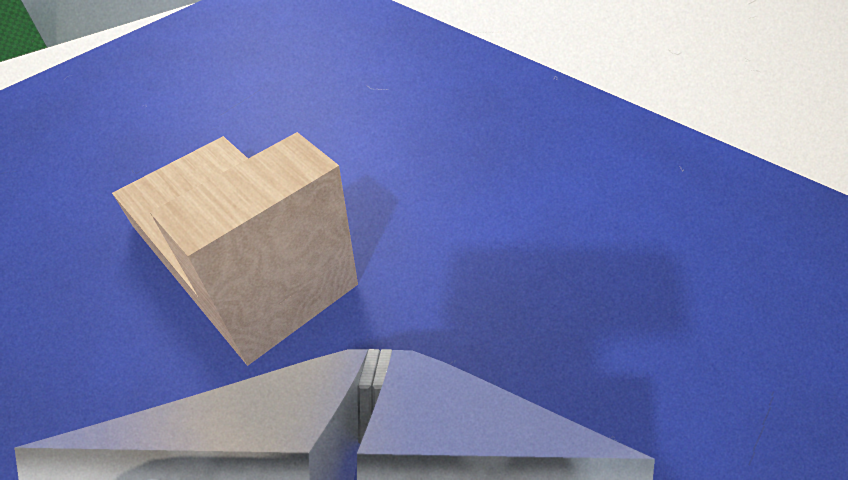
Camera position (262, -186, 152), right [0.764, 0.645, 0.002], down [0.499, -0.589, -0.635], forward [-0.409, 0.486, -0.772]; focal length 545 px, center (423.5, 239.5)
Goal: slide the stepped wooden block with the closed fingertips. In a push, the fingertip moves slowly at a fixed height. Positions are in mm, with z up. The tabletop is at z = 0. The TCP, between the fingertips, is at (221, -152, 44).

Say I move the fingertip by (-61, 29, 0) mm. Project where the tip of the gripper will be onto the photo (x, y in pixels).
(294, 174)

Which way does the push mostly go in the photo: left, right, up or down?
up

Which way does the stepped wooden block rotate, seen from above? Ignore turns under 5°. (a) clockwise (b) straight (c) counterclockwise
c

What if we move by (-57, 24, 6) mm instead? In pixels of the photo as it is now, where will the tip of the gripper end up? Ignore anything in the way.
(285, 174)

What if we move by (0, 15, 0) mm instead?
(426, 326)

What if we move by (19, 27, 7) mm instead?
(527, 323)

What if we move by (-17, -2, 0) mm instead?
(319, 336)

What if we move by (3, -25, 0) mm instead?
(303, 479)

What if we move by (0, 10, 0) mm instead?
(412, 341)

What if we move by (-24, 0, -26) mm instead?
(320, 363)
